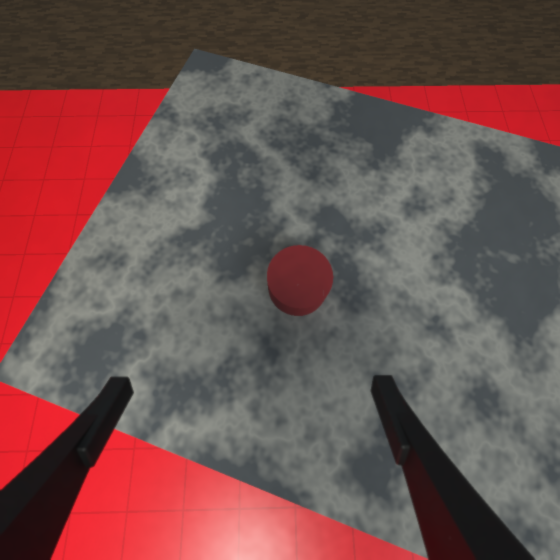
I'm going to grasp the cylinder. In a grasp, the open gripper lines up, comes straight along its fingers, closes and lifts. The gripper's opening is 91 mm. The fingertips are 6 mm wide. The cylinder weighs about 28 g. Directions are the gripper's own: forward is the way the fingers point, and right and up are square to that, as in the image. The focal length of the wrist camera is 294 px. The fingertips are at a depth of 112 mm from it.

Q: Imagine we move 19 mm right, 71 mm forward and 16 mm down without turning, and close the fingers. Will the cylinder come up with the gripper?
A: No
